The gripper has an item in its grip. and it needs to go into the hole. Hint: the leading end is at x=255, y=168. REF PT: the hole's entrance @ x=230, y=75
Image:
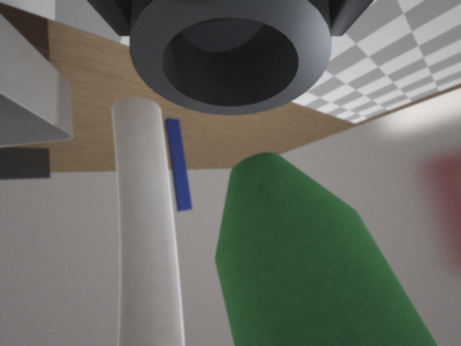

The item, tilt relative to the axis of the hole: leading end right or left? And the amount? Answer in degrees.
Left, 17°

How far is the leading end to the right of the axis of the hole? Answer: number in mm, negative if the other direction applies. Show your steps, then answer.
Leading end at x=255, y=168, hole at x=230, y=75
Gap along the axis ≈ 22.1 mm
Pushed straight in, it lands at x=254, y=78
Its miss has a component of 23.6 px right
Scale that way ≈ 4.22 px/mm
Offset = 23.6 / 4.22 = 5.6 mm
So: 5.6

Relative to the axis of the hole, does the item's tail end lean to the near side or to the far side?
Near side

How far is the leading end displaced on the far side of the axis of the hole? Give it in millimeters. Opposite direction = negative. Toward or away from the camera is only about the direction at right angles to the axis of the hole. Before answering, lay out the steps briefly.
Leading end at x=255, y=168, hole at x=230, y=75
Gap along the axis ≈ 22.1 mm
Pushed straight in, it lands at x=254, y=78
Its miss has a component of 3.7 px to the far side
Scale that way ≈ 2.59 px/mm
Offset = 3.7 / 2.59 = 1.4 mm
So: 1.4

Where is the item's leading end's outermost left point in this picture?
x=229, y=176

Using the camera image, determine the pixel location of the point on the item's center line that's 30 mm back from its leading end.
x=318, y=328

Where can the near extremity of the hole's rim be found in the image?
x=224, y=17

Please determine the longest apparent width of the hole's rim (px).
136 px

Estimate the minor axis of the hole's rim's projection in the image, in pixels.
89 px

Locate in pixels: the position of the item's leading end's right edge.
x=281, y=161

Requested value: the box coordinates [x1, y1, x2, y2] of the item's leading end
[229, 152, 281, 182]

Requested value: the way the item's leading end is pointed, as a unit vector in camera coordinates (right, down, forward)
[-0.27, -0.84, 0.47]

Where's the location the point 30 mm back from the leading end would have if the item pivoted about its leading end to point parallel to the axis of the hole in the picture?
x=258, y=316

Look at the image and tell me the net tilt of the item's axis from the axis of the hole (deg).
25°
